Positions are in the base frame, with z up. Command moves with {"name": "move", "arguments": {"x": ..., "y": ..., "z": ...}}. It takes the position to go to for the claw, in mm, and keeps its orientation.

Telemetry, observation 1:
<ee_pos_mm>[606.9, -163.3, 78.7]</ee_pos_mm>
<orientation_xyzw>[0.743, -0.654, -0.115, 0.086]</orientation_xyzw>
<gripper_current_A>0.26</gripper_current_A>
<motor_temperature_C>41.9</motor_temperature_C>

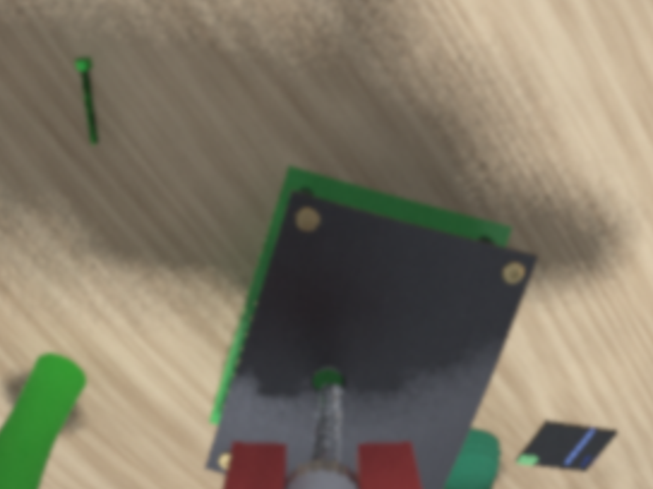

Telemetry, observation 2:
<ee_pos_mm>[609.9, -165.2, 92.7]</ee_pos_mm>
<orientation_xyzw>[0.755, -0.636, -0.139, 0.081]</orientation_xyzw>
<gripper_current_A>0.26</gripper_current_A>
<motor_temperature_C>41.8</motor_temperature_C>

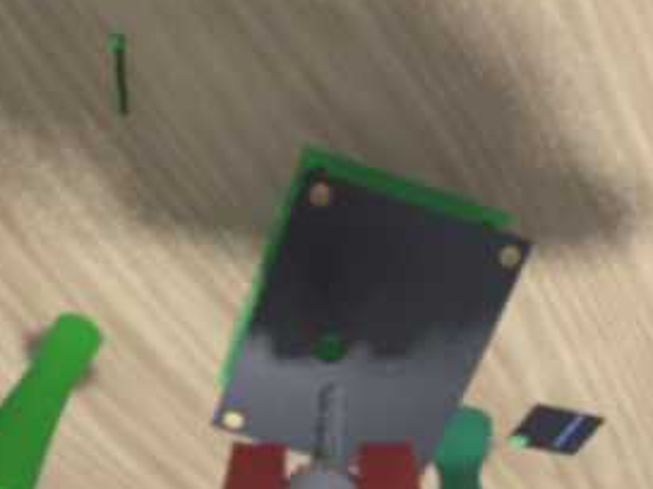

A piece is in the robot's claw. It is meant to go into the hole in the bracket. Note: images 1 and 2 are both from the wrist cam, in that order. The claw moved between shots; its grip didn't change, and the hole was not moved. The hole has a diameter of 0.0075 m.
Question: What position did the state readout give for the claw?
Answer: [609.9, -165.2, 92.7]
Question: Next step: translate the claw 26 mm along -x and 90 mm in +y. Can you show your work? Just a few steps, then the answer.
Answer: Now at [609.9, -165.2, 92.7]
Move by [-26.0, 90.0, 0.0]
x: 609.9 - 26.0 = 583.9
y: -165.2 + 90.0 = -75.2
z: 92.7 + 0.0 = 92.7
=> {"name": "move", "arguments": {"x": 583.9, "y": -75.2, "z": 92.7}}
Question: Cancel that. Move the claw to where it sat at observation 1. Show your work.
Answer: Now at [609.9, -165.2, 92.7]
Move by [-3.0, 1.9, -14.0]
x: 609.9 - 3.0 = 606.9
y: -165.2 + 1.9 = -163.3
z: 92.7 - 14.0 = 78.7
=> {"name": "move", "arguments": {"x": 606.9, "y": -163.3, "z": 78.7}}
